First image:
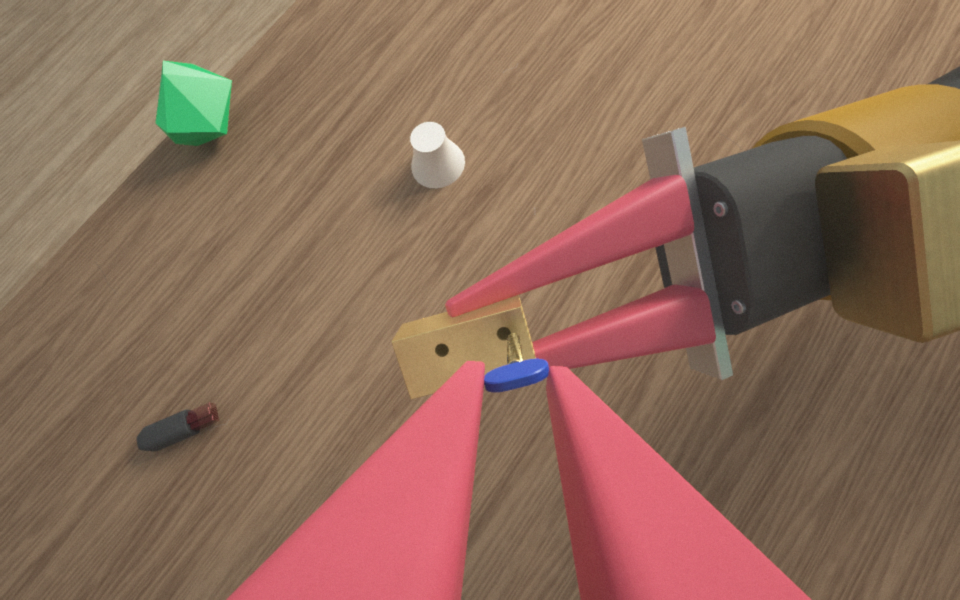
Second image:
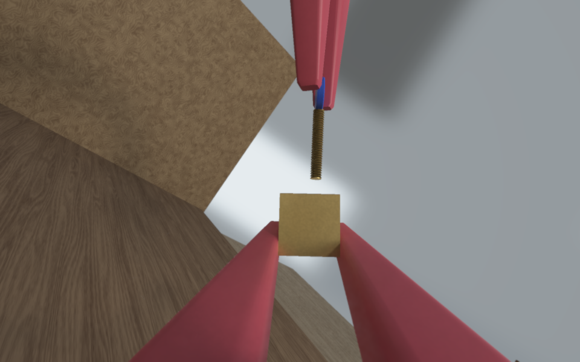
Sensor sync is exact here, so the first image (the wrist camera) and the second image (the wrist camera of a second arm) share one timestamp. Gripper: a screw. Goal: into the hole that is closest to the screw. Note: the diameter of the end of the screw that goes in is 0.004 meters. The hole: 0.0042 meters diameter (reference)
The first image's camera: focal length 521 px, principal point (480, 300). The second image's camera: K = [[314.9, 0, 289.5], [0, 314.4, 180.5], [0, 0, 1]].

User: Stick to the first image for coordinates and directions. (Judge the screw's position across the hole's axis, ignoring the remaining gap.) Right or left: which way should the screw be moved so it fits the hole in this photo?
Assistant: left
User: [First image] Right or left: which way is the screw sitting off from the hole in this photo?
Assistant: right
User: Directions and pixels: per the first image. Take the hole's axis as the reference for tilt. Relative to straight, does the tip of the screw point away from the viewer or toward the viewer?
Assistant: away
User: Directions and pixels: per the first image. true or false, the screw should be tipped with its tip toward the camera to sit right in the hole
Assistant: true
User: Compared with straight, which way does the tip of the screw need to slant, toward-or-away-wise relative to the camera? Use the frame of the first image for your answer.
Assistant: Toward the camera
